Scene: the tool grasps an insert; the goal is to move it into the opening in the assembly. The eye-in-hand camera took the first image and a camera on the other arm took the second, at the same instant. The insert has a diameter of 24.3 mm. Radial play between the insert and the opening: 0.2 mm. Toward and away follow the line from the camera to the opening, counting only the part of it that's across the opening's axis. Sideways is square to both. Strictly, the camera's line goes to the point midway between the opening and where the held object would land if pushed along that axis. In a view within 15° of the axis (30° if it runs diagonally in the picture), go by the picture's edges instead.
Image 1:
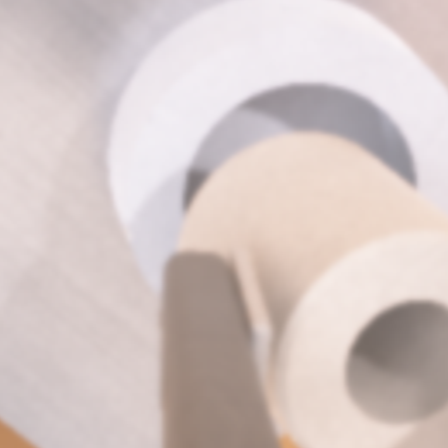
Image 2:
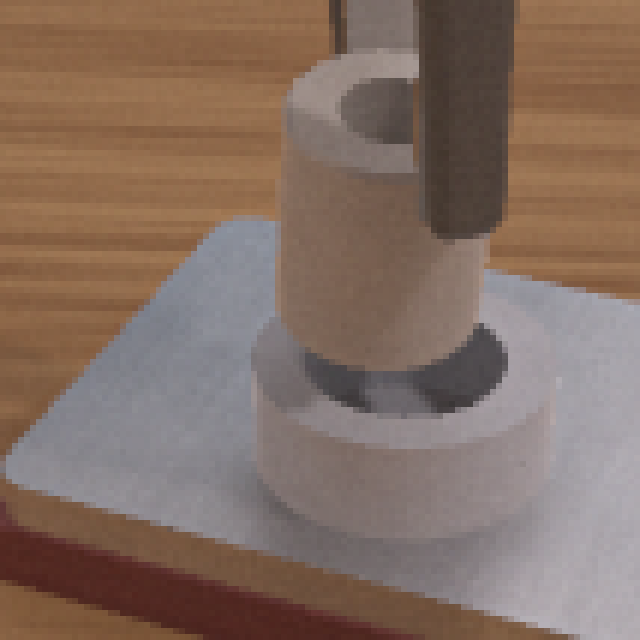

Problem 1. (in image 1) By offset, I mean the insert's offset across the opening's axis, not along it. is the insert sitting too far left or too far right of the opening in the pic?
too far left

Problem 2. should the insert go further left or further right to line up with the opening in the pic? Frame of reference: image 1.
further right

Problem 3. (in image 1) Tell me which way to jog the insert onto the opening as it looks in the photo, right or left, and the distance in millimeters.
Right, 3 millimeters

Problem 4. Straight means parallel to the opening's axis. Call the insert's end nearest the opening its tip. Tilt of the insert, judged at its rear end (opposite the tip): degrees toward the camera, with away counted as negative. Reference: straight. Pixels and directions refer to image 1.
-5.1°

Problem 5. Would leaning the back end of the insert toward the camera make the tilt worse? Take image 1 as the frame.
No

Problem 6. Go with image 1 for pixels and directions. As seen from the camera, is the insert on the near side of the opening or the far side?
far

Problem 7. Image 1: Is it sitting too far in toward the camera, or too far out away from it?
Too far out away from it

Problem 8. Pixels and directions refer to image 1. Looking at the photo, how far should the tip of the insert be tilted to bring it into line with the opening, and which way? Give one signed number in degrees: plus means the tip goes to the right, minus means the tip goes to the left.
7.7°
